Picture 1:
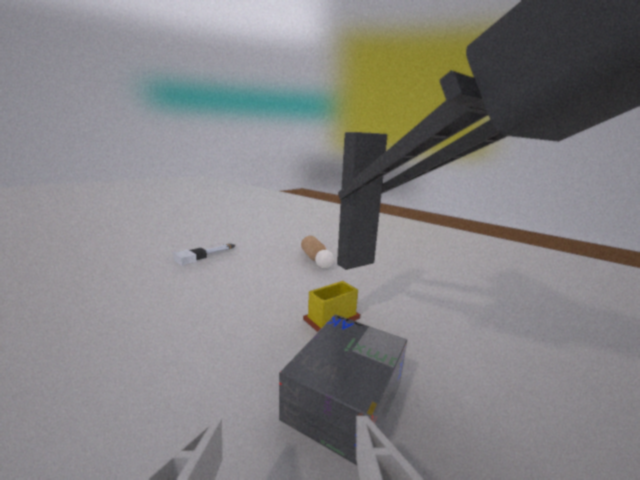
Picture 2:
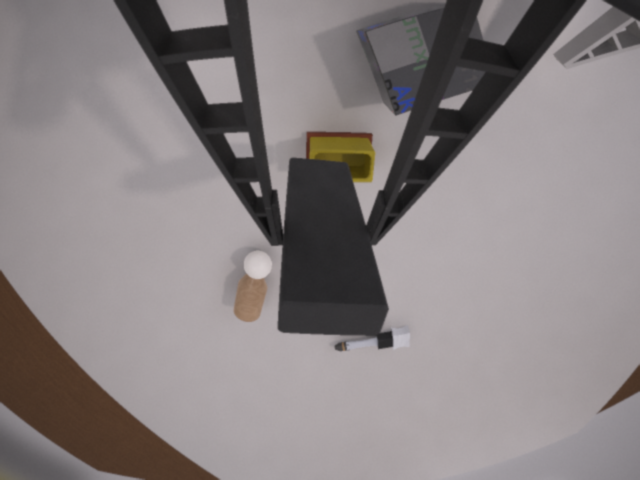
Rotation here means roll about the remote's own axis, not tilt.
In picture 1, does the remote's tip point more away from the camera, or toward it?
Away

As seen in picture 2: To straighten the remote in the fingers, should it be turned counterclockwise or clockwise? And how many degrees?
Counterclockwise, 6°
